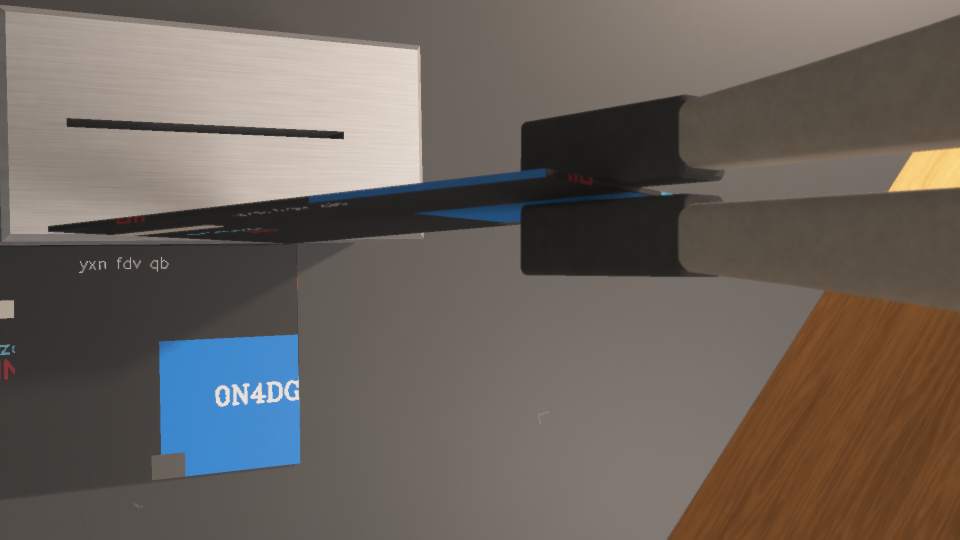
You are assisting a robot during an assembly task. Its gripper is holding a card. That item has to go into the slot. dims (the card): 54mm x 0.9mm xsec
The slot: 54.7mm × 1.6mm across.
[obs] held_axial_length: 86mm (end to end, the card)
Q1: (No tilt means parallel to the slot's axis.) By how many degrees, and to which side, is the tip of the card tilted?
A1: 29° to the left
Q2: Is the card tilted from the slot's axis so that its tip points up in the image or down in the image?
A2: down
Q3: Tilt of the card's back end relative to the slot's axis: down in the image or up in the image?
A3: up
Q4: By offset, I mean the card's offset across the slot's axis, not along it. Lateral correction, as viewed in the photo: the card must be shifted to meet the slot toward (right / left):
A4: Right
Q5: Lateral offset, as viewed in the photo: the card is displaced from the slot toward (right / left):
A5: Left
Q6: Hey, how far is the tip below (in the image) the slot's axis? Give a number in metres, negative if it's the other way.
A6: 0.0219
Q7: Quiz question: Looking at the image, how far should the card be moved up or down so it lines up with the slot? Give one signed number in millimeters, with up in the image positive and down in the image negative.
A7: +21.9 mm
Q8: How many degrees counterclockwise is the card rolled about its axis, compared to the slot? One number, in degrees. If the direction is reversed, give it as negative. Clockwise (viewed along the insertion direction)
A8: -1
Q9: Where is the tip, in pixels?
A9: (185, 236)
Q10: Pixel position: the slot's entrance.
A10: (214, 129)
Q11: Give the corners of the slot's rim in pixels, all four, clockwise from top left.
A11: (70, 118), (340, 131), (340, 139), (70, 127)
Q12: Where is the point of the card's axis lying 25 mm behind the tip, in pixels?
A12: (292, 225)
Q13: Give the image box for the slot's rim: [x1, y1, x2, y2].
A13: [70, 118, 340, 139]
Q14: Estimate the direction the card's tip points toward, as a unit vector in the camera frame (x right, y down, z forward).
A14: [-0.85, 0.05, 0.53]
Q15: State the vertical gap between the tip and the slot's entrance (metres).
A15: 0.0221
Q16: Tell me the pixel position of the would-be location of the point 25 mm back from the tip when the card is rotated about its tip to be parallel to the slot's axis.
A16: (224, 231)
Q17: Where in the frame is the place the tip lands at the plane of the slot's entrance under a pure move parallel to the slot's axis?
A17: (158, 239)
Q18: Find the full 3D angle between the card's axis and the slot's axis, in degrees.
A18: 29
